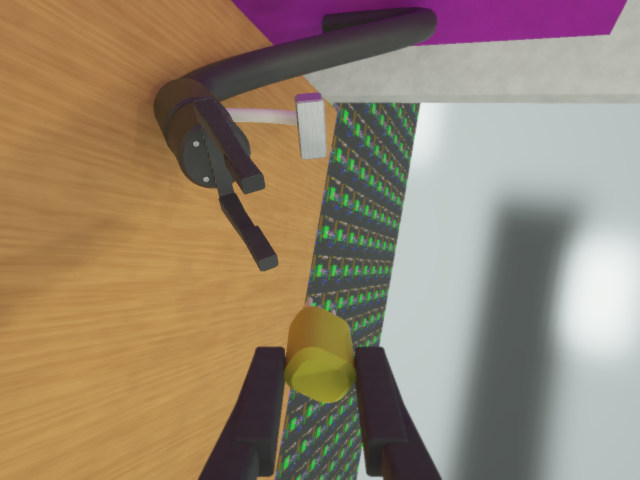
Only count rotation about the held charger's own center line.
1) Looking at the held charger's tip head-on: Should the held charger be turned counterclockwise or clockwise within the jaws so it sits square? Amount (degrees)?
clockwise, 31°
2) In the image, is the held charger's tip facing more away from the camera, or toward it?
away
